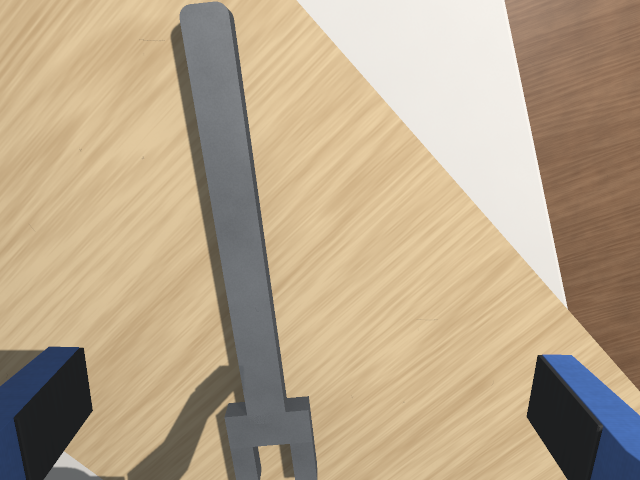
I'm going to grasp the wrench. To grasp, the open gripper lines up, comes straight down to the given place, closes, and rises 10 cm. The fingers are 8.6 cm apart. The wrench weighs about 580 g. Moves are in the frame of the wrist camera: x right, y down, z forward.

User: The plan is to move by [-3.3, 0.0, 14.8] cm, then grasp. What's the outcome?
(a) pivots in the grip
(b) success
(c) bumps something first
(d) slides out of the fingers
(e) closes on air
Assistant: b

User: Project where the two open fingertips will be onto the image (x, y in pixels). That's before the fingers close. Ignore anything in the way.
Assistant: [168, 292] and [336, 295]

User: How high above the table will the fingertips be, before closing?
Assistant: 0.8 cm

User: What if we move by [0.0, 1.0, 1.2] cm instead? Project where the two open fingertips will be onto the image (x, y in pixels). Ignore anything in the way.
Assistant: [115, 407] and [507, 413]

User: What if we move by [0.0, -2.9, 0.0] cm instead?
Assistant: [88, 231] and [531, 240]
